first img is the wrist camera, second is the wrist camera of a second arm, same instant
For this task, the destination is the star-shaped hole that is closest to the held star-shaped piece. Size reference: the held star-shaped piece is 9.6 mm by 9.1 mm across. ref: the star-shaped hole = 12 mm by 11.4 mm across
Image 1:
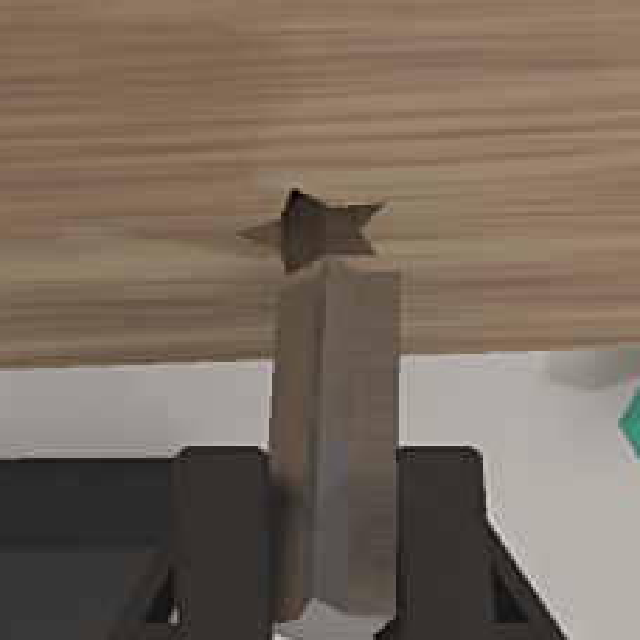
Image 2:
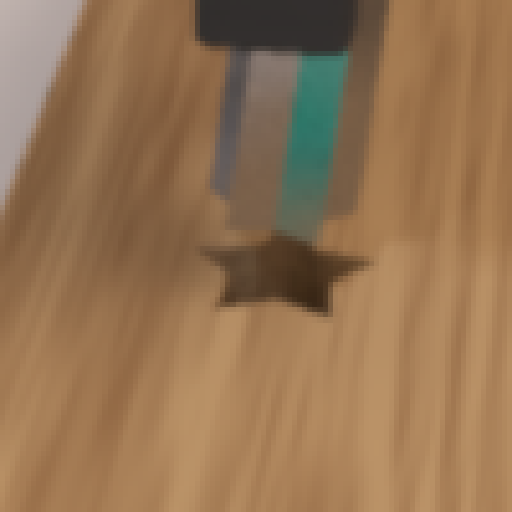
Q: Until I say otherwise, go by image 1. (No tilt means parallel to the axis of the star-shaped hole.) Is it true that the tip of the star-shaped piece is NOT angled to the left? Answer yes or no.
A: yes
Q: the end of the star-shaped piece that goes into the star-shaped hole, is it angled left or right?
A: right
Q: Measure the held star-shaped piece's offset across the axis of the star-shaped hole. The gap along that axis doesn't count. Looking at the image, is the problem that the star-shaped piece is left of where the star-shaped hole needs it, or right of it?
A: It's right of it.
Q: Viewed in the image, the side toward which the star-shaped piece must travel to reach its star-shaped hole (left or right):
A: Left
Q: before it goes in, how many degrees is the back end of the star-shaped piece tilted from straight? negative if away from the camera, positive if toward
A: +6°
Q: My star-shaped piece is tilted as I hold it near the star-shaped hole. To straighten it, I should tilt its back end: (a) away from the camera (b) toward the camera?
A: a
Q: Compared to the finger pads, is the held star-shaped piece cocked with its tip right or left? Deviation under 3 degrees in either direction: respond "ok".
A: Right
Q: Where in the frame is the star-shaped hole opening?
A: (315, 233)
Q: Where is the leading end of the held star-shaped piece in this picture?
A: (344, 293)
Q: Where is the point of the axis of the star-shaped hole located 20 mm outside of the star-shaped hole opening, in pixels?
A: (333, 461)
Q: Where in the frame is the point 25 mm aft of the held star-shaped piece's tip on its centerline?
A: (333, 578)
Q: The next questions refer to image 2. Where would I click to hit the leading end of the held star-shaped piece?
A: (280, 210)
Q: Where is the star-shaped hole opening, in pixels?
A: (282, 269)
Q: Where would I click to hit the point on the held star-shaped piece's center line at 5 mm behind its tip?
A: (290, 140)
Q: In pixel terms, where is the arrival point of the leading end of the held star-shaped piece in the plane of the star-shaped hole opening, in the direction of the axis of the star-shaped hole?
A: (278, 284)
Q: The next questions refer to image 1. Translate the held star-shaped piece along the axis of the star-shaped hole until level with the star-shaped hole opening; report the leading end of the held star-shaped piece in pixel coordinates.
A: (338, 232)
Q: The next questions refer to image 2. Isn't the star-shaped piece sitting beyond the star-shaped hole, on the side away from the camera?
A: No
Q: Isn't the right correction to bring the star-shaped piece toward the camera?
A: No
